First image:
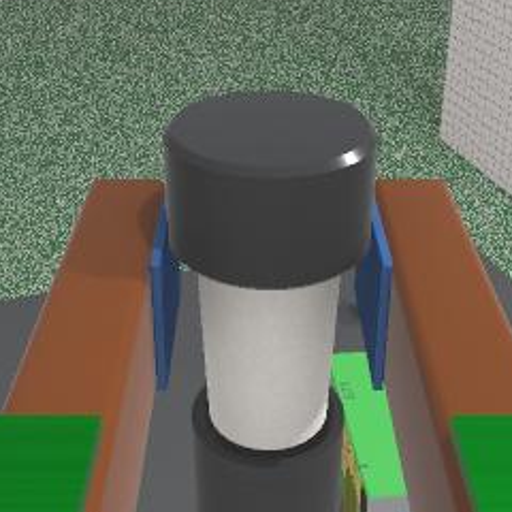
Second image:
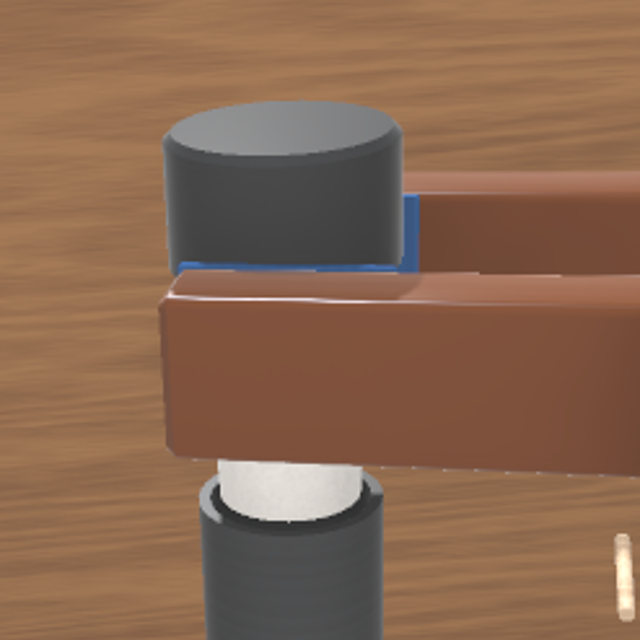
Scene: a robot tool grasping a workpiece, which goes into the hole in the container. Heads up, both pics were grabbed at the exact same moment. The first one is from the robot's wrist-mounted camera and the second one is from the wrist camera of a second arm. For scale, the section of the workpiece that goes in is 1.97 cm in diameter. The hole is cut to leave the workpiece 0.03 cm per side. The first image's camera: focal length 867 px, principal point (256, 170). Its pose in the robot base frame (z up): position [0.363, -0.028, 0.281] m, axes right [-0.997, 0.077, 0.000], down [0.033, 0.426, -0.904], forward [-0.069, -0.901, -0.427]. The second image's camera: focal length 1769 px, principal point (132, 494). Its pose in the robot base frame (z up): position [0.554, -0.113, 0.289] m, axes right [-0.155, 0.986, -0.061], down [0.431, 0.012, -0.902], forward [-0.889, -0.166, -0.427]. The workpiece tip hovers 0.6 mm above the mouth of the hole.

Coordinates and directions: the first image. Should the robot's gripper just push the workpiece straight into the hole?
Yes. It's lined up and straight, so slide it straight in.
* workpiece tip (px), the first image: (268, 408)
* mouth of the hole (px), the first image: (267, 411)
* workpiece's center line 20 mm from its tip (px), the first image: (268, 296)
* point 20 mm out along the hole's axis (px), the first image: (268, 300)
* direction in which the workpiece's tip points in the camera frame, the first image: [0.00, 0.90, 0.43]
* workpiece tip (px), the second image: (290, 490)
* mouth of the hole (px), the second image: (290, 494)
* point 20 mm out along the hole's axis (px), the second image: (286, 345)
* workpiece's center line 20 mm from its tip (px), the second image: (286, 341)
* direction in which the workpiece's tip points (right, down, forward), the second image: [0.06, 0.90, 0.43]
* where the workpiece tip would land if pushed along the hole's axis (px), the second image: (290, 494)
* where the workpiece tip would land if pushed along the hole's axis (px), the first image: (267, 411)
